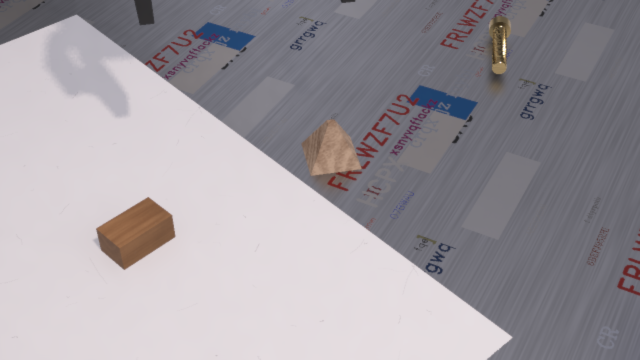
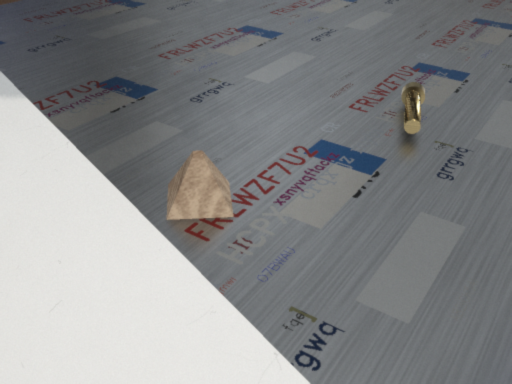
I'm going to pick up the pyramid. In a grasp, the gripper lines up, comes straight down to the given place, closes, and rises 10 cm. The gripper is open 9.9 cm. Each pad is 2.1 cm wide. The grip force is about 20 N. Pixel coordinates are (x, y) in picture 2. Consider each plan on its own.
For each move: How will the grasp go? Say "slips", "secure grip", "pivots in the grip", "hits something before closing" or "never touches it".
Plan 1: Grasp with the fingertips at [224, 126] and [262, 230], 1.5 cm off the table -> never touches it
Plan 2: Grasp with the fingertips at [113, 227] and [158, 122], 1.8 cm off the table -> never touches it
